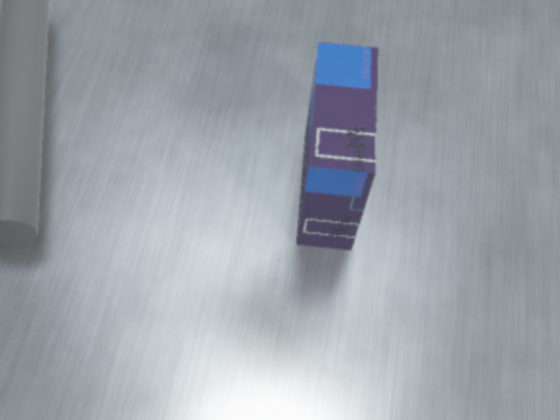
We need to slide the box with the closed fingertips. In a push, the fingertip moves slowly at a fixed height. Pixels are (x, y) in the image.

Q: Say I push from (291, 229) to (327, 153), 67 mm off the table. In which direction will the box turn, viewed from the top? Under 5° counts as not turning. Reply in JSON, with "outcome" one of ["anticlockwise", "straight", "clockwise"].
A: {"outcome": "straight"}
